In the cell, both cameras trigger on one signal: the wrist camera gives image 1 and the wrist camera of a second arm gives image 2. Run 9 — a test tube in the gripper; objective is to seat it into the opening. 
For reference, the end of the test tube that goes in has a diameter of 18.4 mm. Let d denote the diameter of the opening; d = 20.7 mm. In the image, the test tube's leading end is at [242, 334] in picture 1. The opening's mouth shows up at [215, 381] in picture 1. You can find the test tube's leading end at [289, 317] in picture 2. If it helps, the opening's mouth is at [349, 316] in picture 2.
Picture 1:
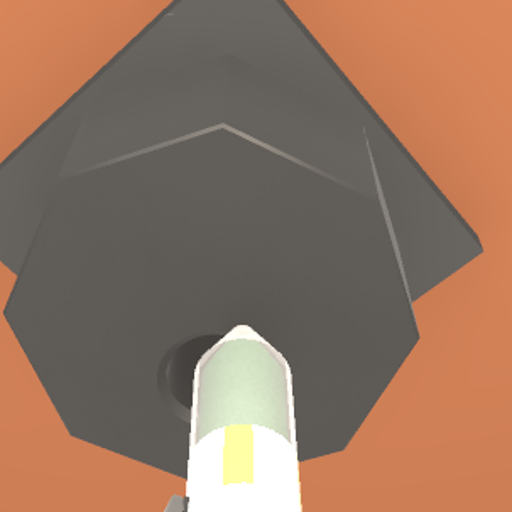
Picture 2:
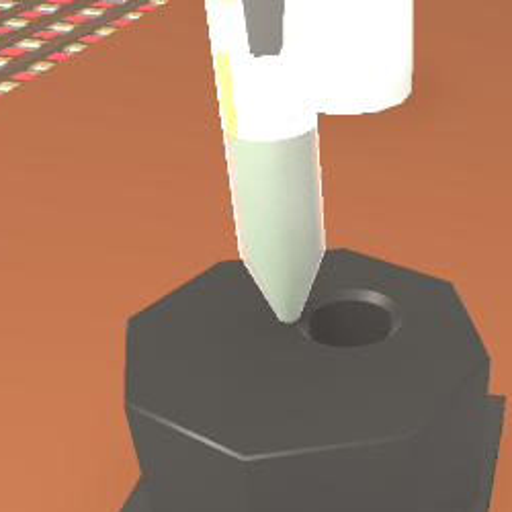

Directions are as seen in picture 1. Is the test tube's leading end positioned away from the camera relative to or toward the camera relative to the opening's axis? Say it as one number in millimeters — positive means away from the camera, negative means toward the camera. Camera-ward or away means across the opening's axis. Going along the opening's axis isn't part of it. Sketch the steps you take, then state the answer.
Picture 1: tip at [242, 334], opening at [215, 381]
Picture 2: tip at [289, 317], opening at [349, 316]
Let g be the gap along the axis, d the offset away from picture 1's camera, and s the offset to the right in picture 1
s ≈ 5.0 mm
In picture 1 it looks -9.8 mm out along the axis: 0.55 g + 0.83 d - 0.02 s = -9.8
In picture 2 it looks 0.4 mm out along the axis: 0.85 g + 0.27 d + 0.45 s = 0.4
Solving: g = 1.9 mm, d = -13.0 mm
Final answer: -13.0
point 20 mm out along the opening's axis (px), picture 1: [211, 438]
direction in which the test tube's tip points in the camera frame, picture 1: [-0.04, -0.57, 0.82]
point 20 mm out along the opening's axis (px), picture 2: [346, 236]
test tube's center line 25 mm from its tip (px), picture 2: [278, 212]
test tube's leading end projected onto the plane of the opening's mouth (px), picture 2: [289, 324]
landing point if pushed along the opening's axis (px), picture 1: [242, 329]
